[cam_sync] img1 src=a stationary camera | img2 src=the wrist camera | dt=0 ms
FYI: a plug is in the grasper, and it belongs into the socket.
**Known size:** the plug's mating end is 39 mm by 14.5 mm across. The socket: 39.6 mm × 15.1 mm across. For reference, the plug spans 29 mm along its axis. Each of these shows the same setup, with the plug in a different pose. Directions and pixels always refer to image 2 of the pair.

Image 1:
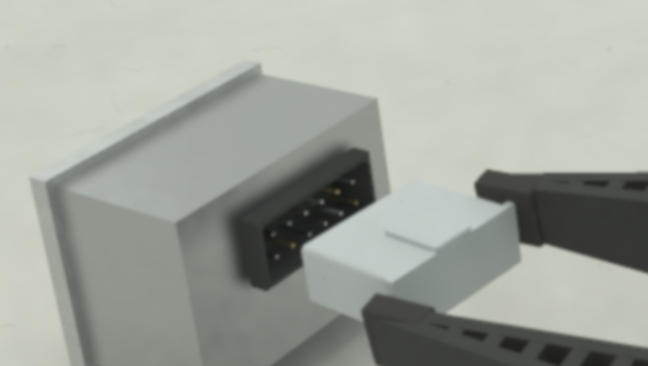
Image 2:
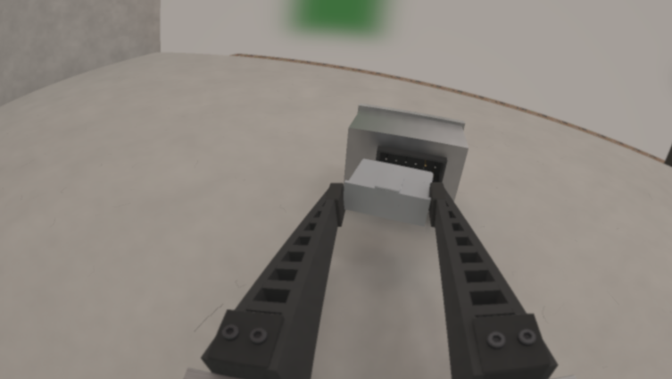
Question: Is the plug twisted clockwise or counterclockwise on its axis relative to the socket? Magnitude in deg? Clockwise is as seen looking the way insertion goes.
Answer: 0°
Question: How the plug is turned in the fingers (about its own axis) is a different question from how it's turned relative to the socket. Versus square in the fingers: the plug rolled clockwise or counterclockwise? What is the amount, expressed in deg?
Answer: clockwise, 8°
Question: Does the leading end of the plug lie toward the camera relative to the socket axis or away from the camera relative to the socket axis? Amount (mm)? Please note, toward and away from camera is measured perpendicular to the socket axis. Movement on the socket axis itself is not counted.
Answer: toward, 3.9 mm
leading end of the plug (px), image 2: (395, 177)

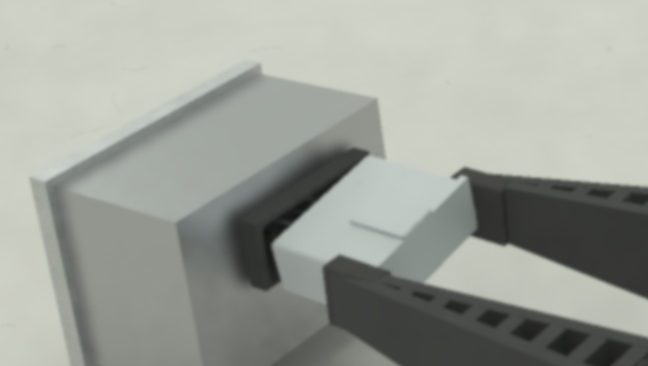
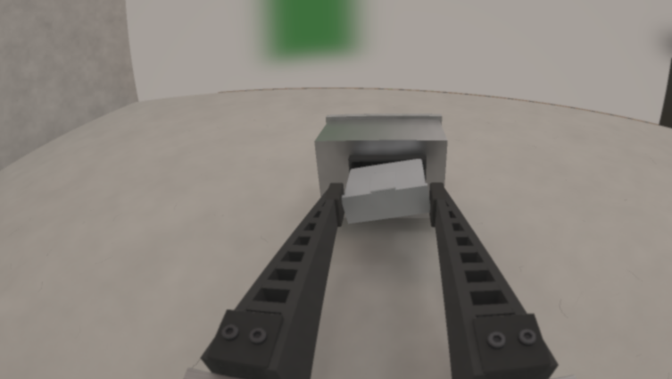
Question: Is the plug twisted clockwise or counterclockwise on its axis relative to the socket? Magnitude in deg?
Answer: counterclockwise, 9°
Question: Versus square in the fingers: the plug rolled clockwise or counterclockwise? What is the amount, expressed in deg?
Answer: counterclockwise, 9°
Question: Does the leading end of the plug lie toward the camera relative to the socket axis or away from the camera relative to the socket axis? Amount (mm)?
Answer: toward, 0.2 mm
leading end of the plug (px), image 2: (387, 175)
